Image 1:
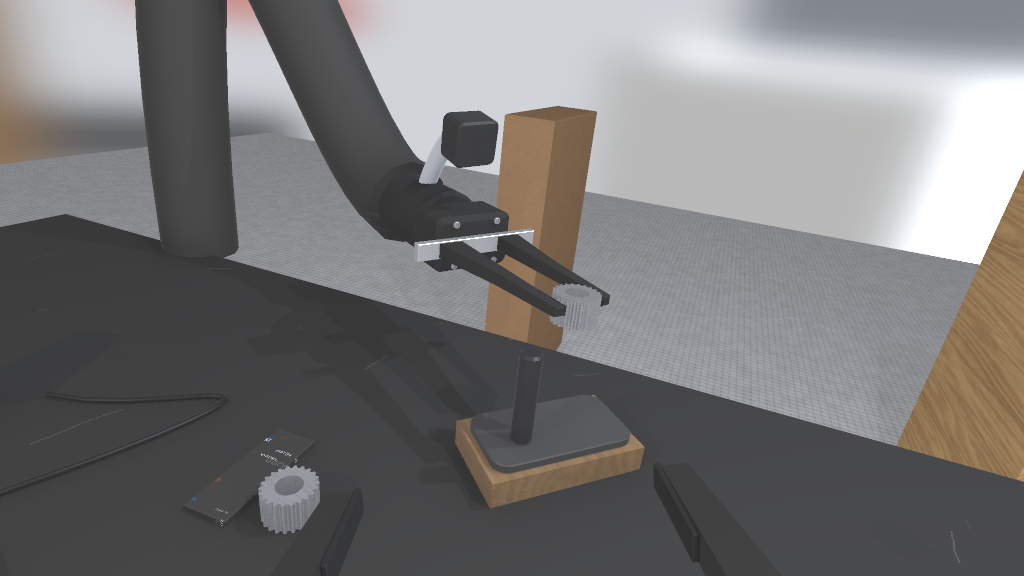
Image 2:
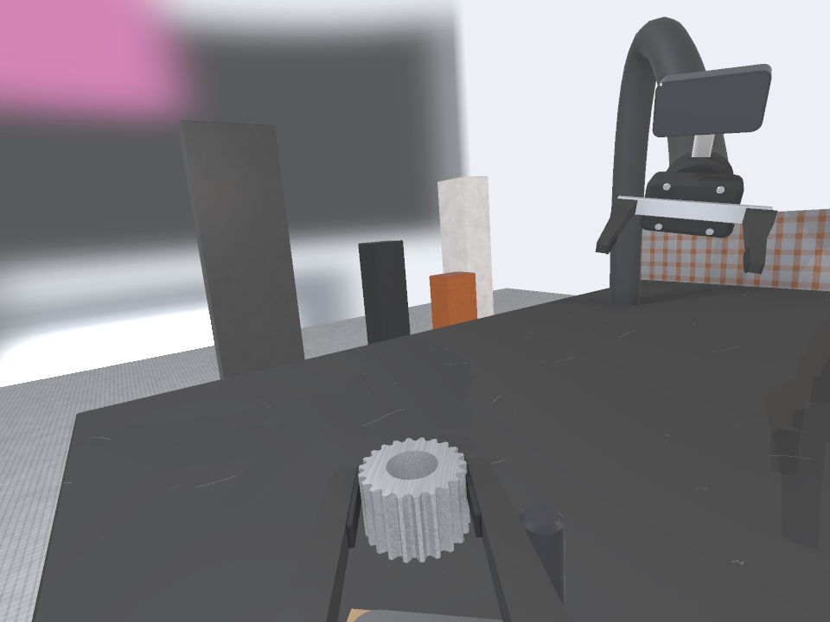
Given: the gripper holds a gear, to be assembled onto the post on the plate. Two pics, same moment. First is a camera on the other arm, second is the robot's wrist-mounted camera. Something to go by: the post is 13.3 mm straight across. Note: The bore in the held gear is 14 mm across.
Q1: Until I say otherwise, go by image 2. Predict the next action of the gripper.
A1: Shift the gear 35 mm right and 14 mm away from the camera. Then slide it straight on.
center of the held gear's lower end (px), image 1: x=573, y=320
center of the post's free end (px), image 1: x=532, y=352
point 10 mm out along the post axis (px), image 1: x=534, y=336
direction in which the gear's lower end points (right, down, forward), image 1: [-0.10, 0.92, 0.37]
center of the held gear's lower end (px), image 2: x=417, y=522
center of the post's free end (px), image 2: x=541, y=514
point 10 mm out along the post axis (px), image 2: x=540, y=484
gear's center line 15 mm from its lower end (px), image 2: x=412, y=473
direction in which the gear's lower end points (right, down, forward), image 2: [0.08, 0.97, 0.21]
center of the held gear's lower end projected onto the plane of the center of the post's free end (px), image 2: x=419, y=546
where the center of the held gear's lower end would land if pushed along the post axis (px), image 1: x=571, y=331
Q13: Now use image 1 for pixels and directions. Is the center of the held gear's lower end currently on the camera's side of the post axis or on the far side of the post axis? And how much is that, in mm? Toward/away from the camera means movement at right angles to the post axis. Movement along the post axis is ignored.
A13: far side, 32 mm
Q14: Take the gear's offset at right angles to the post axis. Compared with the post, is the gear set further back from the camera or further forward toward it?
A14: Further back
